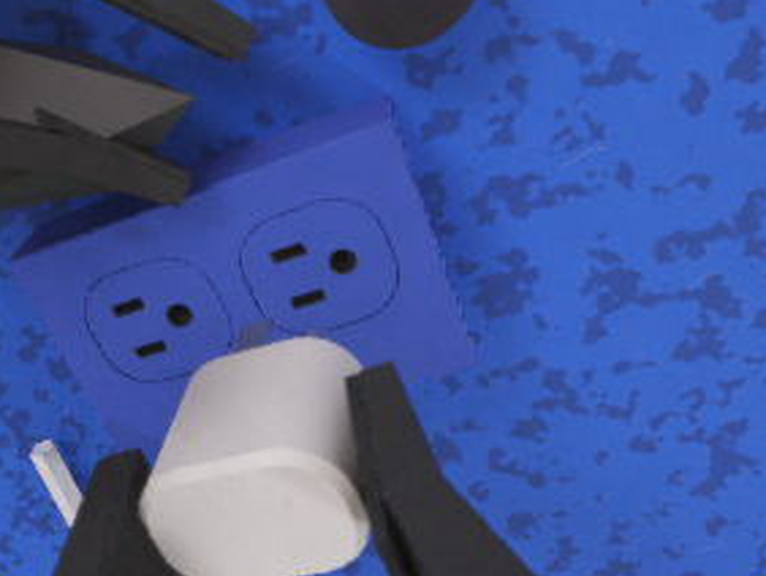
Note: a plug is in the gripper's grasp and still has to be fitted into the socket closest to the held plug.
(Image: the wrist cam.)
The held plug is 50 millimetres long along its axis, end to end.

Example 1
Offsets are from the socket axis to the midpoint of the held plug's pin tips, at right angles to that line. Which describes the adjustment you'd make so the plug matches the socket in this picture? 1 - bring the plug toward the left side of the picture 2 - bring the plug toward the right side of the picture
2
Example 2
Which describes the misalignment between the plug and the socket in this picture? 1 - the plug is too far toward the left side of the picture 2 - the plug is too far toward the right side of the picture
1
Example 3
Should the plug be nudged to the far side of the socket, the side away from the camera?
No
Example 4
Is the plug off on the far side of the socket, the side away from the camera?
Yes
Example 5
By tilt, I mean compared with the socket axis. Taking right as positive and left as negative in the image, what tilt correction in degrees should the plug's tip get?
-5°
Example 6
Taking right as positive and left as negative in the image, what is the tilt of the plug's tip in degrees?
5°
